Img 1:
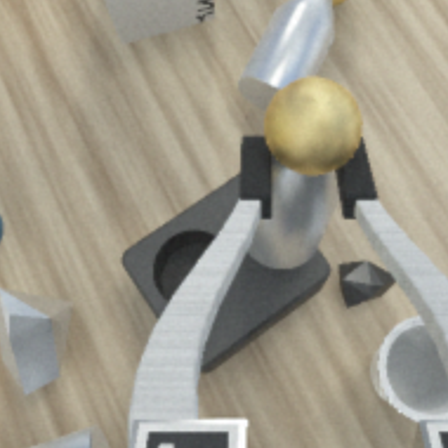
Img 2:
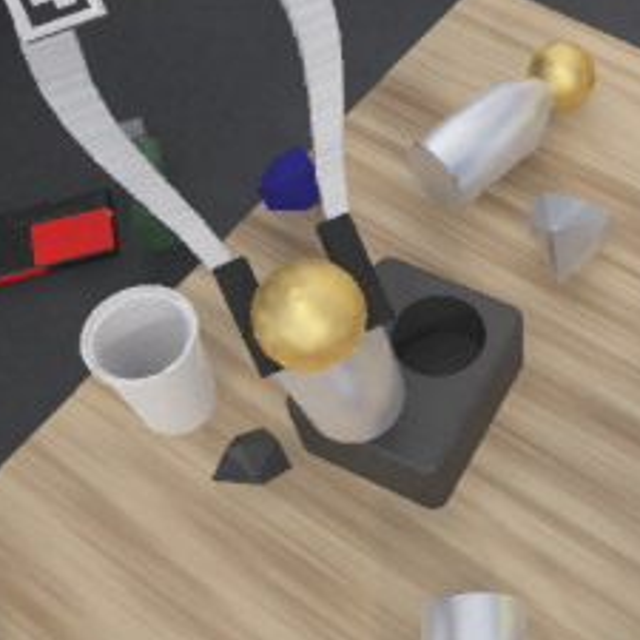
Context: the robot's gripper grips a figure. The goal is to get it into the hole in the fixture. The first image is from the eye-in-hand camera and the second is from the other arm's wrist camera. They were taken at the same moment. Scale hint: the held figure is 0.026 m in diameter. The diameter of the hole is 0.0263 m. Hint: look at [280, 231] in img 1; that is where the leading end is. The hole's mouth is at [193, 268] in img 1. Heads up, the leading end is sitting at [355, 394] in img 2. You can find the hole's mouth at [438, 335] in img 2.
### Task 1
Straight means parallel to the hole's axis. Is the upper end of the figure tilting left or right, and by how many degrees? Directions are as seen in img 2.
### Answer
Left, 3 degrees
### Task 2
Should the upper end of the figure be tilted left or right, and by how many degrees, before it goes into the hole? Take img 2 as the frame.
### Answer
Right, 3 degrees
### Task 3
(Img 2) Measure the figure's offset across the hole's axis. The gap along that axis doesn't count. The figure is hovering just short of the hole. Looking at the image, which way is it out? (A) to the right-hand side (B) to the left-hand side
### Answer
B
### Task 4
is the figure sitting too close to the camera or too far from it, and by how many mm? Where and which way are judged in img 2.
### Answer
too close to the camera, 17 mm
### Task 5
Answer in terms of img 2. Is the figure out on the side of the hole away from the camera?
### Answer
No
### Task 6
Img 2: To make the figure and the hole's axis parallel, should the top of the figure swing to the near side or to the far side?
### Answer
far side
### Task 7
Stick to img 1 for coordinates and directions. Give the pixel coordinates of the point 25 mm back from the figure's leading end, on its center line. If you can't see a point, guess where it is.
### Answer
[291, 195]
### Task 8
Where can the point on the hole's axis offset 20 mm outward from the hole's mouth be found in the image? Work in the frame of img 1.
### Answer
[186, 256]
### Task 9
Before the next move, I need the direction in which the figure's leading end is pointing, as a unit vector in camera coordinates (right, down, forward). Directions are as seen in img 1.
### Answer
[-0.10, 0.50, 0.86]
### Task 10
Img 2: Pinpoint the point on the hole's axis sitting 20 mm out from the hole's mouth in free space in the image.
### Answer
[432, 296]
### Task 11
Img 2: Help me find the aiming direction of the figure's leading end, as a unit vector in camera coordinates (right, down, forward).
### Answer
[0.02, 0.34, 0.94]
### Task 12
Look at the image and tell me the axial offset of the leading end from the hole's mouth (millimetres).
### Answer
9 mm
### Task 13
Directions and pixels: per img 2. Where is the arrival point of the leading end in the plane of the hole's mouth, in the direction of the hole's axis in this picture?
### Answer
[359, 409]
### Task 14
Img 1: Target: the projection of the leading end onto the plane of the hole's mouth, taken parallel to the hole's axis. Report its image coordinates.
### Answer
[279, 237]
